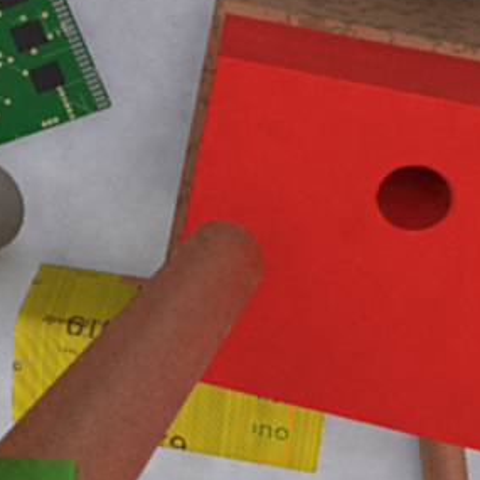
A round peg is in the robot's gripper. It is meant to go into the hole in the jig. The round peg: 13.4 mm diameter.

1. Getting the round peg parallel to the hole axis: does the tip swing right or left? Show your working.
Tip at [224, 258]
50 mm back along its center line: [115, 402]
If it were straight, that would be at [203, 477]
The difference has a component of 77.8 px left
At about 8.53 px/mm, that's 77.8 / 8.53 = 9.1 mm
Its rear end leans asin(9.1 / 50) = 10° that way, so its tip points right
Answer: left

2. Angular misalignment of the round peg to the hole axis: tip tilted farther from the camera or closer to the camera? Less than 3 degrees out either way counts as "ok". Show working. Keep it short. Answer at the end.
Tip at [224, 258]
50 mm back along its center line: [115, 402]
If it were straight, that would be at [203, 477]
The difference has a component of 67.8 px closer to the camera
At about 7.42 px/mm, that's 67.8 / 7.42 = 9.1 mm
Its rear end leans asin(9.1 / 50) = 10° that way, so its tip points farther from the camera
Answer: farther

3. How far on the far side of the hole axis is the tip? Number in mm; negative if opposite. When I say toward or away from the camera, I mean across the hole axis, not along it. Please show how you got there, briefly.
Tip at [224, 258], hole at [414, 200]
Gap along the axis ≈ 33.1 mm
Pushed straight in, it lands at [232, 175]
Its miss has a component of 38.7 px closer to the camera
Scale that way ≈ 4.7 px/mm
Offset = 38.7 / 4.7 = 8.2 mm
Answer: -8.2

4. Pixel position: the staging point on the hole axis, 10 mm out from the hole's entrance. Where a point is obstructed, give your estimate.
[422, 224]

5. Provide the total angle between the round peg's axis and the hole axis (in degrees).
15 degrees
